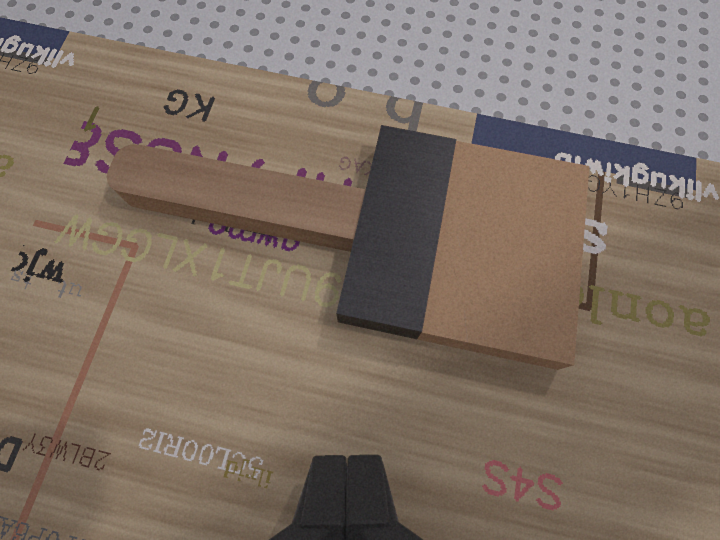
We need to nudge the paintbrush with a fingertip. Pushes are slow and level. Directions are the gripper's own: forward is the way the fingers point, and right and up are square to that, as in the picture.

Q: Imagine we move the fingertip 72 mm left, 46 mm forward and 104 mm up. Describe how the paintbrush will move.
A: It slides, and turns clockwise by about 15° (seen from above).
